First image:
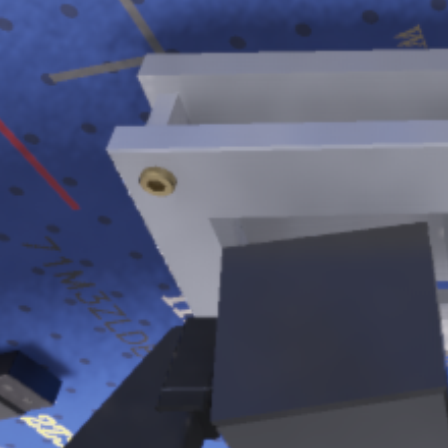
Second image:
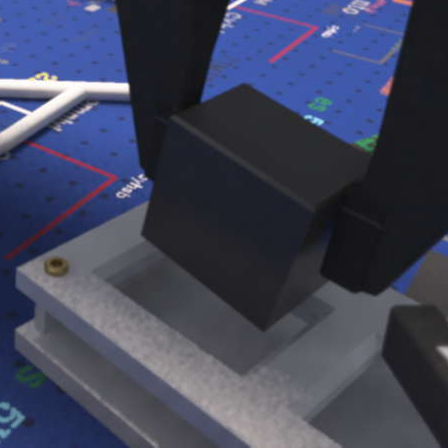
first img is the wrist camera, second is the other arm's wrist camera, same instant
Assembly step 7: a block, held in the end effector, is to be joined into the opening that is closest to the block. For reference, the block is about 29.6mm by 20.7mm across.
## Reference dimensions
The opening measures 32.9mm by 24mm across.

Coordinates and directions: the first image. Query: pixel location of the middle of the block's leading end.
(338, 272)
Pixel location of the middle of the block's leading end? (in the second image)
(232, 260)
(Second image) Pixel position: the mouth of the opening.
(210, 289)
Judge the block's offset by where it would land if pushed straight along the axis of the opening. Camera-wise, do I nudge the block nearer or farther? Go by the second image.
nearer
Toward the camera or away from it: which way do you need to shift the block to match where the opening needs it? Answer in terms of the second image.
Toward
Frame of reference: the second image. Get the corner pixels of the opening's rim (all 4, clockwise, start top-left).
(104, 272), (184, 227), (321, 307), (243, 368)
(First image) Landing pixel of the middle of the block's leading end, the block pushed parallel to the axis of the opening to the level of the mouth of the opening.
(341, 251)
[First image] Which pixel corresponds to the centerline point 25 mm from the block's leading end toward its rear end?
(343, 417)
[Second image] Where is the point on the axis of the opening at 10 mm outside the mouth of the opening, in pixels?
(218, 247)
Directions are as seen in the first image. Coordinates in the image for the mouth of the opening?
(346, 272)
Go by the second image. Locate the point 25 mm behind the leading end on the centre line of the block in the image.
(269, 157)
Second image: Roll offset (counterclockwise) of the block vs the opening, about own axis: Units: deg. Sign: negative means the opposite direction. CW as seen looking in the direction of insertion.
0.0
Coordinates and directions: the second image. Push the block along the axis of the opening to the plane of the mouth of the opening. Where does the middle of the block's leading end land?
(228, 278)
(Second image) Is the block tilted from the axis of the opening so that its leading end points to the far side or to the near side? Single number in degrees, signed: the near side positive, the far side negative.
-5.9
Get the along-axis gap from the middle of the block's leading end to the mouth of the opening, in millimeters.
4 mm
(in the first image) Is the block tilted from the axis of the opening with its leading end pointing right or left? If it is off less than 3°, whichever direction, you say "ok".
Left
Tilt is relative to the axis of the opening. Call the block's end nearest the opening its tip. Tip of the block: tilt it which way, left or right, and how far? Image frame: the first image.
8.3° to the right
